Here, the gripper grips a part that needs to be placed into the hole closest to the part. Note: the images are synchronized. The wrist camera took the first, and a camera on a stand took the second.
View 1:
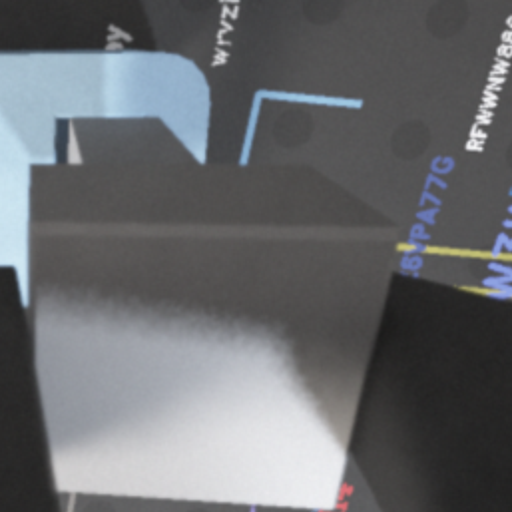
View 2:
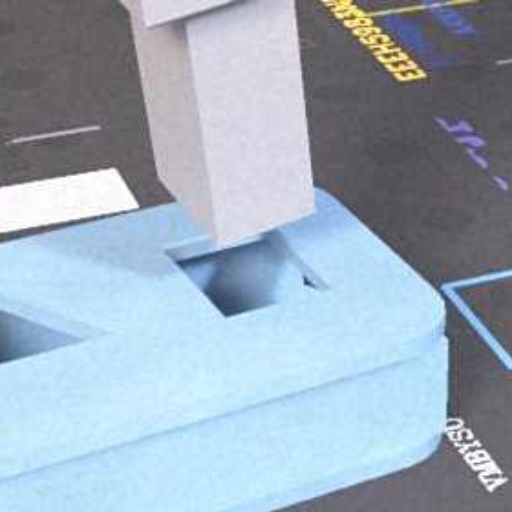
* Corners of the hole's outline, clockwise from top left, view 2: (164, 246), (266, 221), (332, 286), (226, 315)
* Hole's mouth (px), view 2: (247, 266)
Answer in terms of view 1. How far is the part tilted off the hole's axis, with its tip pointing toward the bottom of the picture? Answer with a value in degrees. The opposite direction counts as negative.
-5
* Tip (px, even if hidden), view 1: (110, 172)
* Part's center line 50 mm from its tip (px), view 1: (154, 281)
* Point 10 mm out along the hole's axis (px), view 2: (244, 219)
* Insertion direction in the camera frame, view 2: [-0.02, 0.81, 0.58]
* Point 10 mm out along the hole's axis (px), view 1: (107, 182)
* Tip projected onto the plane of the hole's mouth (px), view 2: (239, 258)
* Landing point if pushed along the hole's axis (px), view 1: (98, 159)
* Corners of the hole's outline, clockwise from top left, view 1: (57, 117), (143, 116), (136, 224), (54, 225)
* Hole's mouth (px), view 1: (98, 172)
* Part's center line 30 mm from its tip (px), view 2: (216, 56)
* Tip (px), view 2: (236, 198)
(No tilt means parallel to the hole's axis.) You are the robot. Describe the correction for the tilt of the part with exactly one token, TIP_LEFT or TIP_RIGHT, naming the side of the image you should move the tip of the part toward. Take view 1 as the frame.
TIP_LEFT
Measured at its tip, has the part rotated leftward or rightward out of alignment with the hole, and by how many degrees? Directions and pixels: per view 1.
Rightward, 6°
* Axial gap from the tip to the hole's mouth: 12.9 mm
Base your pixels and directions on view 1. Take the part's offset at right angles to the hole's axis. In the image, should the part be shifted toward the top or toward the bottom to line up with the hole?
Toward the bottom
